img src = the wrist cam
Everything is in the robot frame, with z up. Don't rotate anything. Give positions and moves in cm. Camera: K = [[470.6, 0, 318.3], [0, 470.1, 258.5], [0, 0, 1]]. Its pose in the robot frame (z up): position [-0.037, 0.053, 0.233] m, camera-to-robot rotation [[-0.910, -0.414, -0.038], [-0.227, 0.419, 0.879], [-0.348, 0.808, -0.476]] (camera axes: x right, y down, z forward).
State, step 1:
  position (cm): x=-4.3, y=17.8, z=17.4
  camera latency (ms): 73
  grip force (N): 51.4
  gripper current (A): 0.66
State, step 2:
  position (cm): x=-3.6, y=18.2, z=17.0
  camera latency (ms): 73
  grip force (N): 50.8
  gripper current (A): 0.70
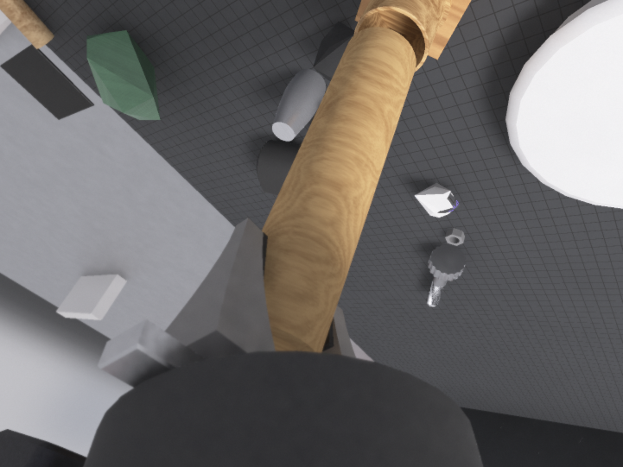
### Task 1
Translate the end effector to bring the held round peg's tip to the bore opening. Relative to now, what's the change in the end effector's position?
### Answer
x=-0.1, y=0.1, z=-1.1

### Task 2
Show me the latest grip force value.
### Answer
50.8 N

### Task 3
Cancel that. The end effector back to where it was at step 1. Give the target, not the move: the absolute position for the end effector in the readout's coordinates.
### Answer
x=-4.3, y=17.8, z=17.4

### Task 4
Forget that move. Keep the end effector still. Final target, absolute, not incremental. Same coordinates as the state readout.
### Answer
x=-3.6, y=18.2, z=17.0
